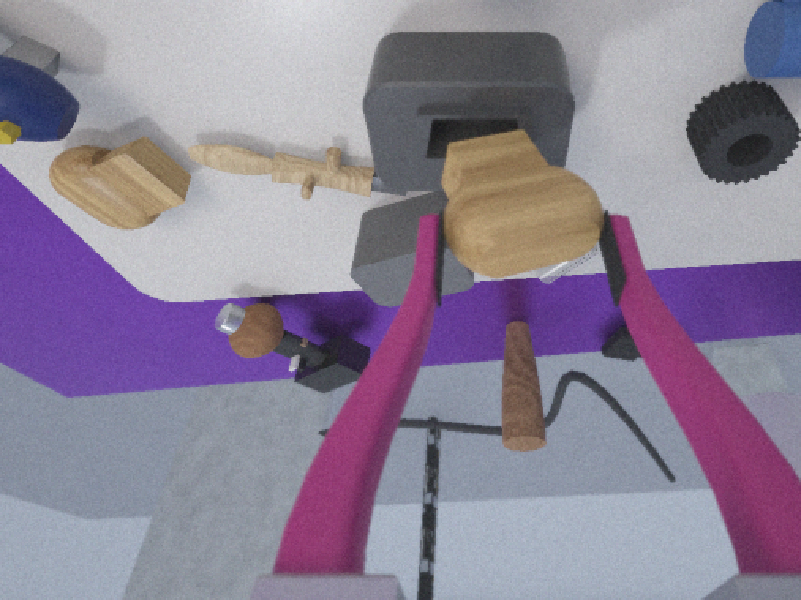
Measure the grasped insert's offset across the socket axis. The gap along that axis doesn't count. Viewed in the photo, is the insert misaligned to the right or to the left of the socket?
Right

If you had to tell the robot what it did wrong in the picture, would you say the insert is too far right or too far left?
I'd say it's too far right.

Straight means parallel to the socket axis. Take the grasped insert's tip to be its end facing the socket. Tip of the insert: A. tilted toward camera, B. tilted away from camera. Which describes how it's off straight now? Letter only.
B

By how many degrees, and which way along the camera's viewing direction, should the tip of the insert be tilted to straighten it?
5° toward the camera

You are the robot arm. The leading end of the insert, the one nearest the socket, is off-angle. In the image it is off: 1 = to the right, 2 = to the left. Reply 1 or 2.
2
